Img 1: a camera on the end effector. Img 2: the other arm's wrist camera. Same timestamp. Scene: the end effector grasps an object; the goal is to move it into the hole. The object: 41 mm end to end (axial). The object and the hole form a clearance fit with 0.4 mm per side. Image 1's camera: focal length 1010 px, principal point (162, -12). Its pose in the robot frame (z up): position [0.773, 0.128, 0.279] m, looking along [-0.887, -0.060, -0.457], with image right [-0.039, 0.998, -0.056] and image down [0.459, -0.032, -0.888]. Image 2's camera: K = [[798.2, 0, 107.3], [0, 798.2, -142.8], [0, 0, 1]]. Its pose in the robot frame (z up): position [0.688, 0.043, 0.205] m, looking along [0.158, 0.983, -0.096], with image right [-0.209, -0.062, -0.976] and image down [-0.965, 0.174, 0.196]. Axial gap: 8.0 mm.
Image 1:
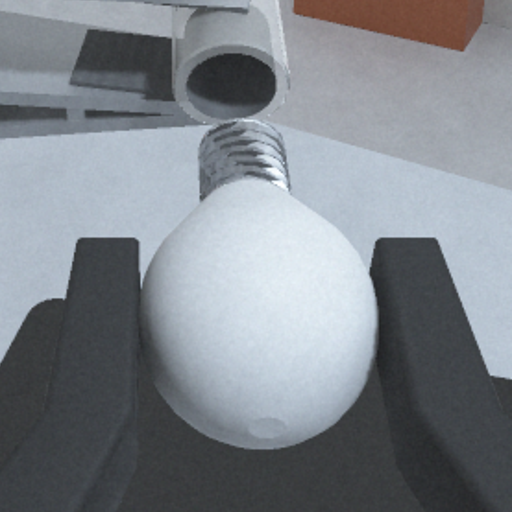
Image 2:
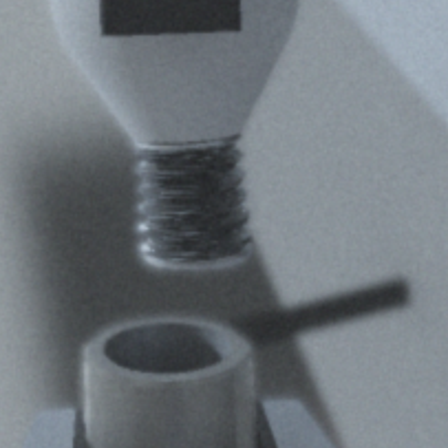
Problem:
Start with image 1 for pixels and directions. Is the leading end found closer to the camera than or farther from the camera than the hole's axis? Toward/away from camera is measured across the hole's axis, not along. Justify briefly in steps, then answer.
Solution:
Image 1: leading end at (241, 147), hole at (231, 87)
Image 2: leading end at (198, 255), hole at (166, 346)
Let g be the gap along the axis, d the offset away from image 1's camera, and s the offset to the right in image 1
s ≈ 0.7 mm
In image 1 it looks 8.2 mm out along the axis: 0.68 g + 0.73 d = 8.2
In image 2 it looks 3.7 mm across the axis (right is positive): 0.99 d - 0.15 s = 3.7
Solving: g = 7.9 mm, d = 3.8 mm
Answer: Farther
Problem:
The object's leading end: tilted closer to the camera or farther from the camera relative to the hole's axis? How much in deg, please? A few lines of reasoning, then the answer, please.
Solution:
If it were straight, the object would be seen about 46° from end-on
It's seen about 44° from end-on
Its rear end leans 46 - 44 = 2° closer to the camera, so its leading end points farther from the camera
Answer: 2° farther
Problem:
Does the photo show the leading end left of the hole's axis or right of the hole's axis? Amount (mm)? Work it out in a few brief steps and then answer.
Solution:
Leading end at (241, 147), hole at (231, 87)
Gap along the axis ≈ 8.0 mm
Pushed straight in, it lands at (237, 106)
Its miss has a component of 4.9 px right
Scale that way ≈ 7.08 px/mm
Offset = 4.9 / 7.08 = 0.7 mm
Answer: 0.7 mm right
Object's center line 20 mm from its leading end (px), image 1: (251, 263)
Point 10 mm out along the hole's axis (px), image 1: (235, 138)
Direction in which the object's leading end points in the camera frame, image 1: [0.00, -0.57, 0.82]
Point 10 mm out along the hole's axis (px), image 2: (161, 238)
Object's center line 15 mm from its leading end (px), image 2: (184, 103)
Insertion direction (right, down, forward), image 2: [0.04, 0.98, -0.20]
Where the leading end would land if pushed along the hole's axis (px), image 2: (203, 340)
